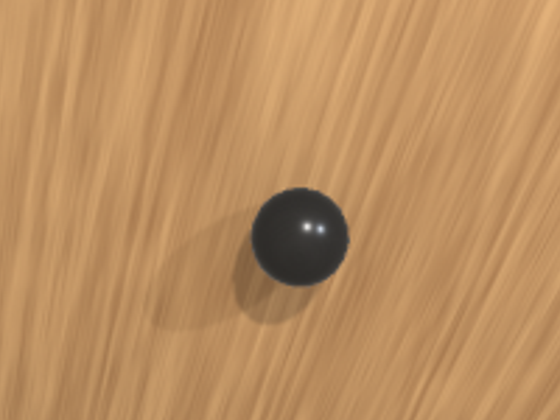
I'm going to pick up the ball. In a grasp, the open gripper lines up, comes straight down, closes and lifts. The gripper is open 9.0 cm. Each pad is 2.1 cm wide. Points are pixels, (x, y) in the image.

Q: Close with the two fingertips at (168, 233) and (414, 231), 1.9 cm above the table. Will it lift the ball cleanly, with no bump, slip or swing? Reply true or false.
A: true
